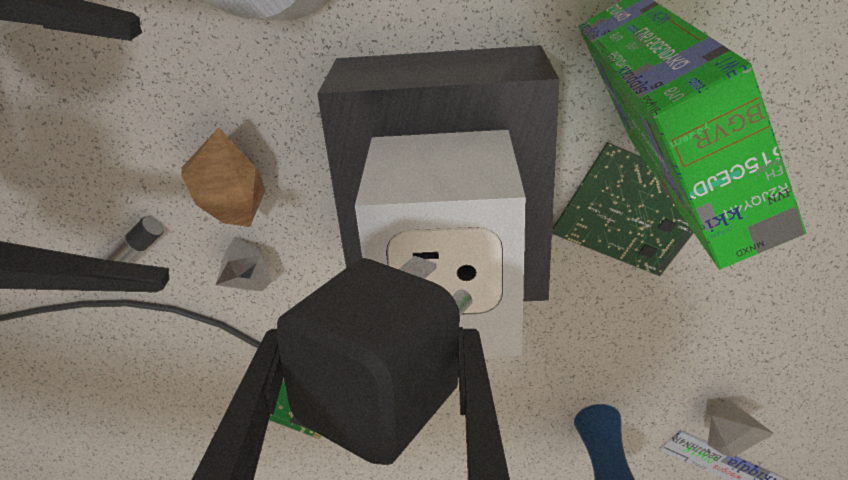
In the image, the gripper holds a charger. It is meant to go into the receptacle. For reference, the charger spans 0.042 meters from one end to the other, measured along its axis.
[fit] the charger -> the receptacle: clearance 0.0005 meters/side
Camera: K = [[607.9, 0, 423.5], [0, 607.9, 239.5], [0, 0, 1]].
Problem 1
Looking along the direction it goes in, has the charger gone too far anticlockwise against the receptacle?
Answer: No
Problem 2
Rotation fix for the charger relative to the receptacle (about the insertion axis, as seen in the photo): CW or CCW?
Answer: CCW
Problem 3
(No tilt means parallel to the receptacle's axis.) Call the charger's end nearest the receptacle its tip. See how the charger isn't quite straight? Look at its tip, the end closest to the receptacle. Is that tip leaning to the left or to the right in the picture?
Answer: Right
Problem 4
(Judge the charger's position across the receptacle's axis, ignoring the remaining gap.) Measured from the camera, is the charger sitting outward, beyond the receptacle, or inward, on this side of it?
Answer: Inward
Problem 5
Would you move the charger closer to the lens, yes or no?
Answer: No
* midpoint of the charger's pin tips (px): (444, 289)
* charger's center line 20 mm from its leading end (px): (396, 333)
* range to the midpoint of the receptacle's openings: 17.0 cm
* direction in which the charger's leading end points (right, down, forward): [0.55, -0.44, 0.71]
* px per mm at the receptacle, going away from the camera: 2.9
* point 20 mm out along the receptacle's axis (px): (446, 319)
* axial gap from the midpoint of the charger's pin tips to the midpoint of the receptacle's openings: 19.4 mm
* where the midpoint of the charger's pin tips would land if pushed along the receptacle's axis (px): (443, 246)
